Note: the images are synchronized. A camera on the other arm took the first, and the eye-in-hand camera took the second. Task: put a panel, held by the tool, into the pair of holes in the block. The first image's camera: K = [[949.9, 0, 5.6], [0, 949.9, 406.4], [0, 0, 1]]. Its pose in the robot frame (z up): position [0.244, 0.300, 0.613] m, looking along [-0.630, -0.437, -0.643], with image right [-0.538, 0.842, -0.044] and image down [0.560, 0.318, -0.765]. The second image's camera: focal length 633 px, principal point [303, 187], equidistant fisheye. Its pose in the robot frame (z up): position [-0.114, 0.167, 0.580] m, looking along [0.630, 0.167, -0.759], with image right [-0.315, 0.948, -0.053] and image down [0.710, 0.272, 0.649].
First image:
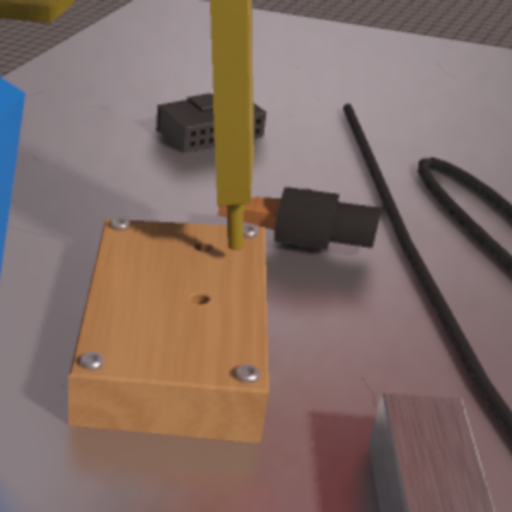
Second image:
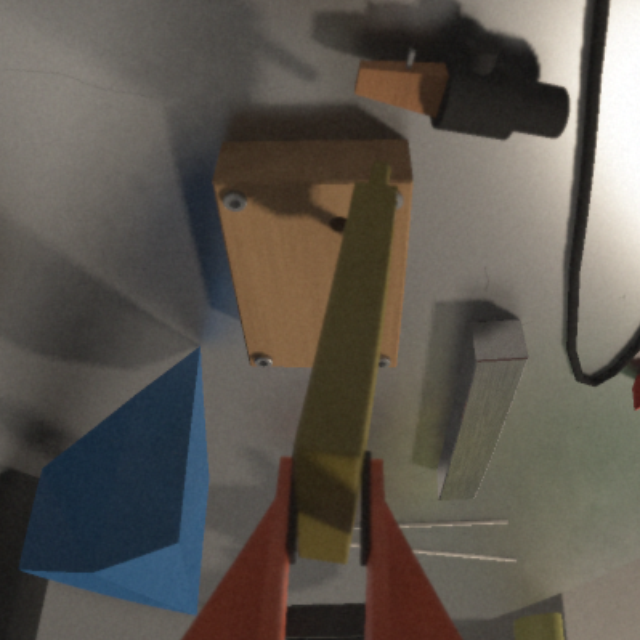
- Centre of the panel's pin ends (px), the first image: [237, 228]
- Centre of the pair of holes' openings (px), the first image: [201, 271]
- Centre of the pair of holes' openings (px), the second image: [340, 262]
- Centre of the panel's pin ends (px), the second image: [377, 215]
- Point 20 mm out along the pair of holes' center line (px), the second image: [339, 318]
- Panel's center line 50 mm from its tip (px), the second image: [352, 365]
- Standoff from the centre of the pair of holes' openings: 3.3 mm
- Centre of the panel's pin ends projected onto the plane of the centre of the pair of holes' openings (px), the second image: [377, 207]
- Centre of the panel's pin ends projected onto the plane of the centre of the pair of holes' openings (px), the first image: [236, 238]
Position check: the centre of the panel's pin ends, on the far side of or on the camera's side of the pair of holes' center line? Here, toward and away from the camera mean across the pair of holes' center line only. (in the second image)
Camera's side
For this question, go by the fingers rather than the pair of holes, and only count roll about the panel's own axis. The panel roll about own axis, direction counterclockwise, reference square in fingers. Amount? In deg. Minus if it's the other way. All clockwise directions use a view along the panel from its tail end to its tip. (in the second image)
0
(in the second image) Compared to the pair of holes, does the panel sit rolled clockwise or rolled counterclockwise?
Clockwise
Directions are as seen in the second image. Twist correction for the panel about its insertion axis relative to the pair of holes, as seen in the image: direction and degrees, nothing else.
counterclockwise 2°
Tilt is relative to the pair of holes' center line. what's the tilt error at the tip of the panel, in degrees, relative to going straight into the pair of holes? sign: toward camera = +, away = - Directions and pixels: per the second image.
-7°
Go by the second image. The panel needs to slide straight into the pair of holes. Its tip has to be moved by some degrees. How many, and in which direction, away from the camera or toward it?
7 degrees, toward the camera.
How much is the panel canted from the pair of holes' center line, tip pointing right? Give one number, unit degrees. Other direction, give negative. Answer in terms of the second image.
7
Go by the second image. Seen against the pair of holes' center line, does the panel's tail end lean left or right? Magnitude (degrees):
Left, 7°
